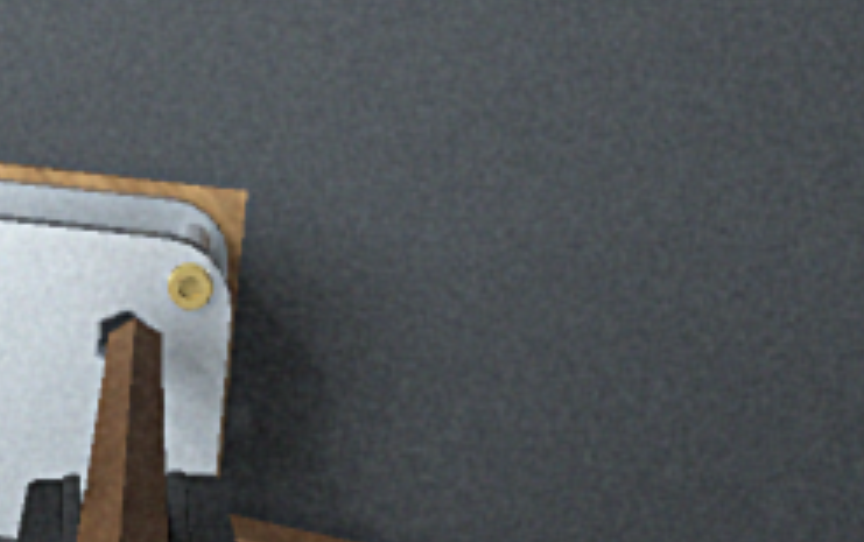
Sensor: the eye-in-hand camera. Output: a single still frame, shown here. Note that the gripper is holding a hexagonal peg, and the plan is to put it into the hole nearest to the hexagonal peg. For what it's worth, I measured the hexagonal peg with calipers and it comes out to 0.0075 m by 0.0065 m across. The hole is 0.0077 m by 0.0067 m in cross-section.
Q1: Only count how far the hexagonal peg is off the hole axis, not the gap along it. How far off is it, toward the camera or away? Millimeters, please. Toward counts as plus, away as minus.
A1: +1.8 mm
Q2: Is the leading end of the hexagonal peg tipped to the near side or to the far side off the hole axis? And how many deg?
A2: 4 degrees to the far side
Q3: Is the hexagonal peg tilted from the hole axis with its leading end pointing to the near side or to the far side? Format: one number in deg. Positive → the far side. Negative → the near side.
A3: 4
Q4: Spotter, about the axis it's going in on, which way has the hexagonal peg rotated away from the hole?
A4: Counterclockwise
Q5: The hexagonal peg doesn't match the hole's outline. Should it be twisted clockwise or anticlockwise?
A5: clockwise
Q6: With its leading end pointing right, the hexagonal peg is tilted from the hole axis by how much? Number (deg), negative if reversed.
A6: -2
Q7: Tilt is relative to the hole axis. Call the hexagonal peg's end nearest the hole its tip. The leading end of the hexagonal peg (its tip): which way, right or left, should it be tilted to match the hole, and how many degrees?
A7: Right, 2°
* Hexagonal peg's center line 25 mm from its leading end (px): (132, 407)
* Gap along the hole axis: 7.8 mm
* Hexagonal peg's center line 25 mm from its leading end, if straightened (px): (121, 420)
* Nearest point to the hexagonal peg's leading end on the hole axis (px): (120, 359)
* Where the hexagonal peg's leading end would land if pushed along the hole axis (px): (139, 330)
